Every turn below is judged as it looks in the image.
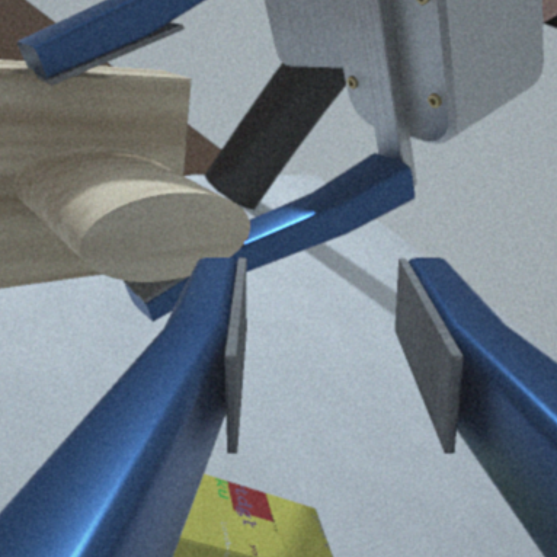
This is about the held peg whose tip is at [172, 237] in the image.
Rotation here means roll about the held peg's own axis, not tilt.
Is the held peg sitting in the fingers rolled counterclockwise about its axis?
No
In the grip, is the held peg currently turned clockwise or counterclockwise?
Clockwise
